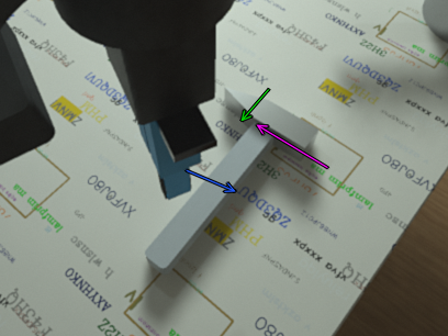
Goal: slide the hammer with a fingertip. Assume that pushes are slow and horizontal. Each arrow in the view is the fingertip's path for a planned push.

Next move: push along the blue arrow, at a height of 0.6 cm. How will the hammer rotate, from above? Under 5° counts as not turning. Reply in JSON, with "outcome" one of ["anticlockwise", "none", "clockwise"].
{"outcome": "anticlockwise"}
